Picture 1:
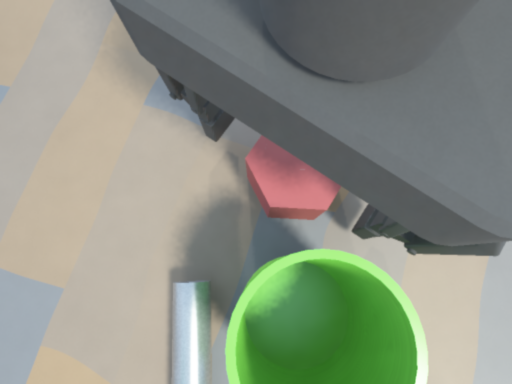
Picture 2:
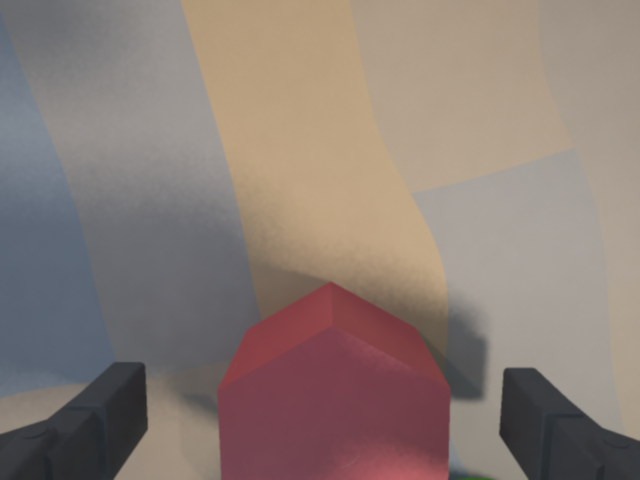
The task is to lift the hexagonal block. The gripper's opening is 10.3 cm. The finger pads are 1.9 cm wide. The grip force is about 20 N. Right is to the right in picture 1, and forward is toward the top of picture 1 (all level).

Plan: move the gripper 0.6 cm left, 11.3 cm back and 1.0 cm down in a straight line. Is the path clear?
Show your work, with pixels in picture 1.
Path of the gripper's tip: [290, 172] to [283, 356]
Height above the table: 1.6 cm to 0.6 cm
After 3.4 cm, a finger hits the mug at [413, 310].
Answer: No
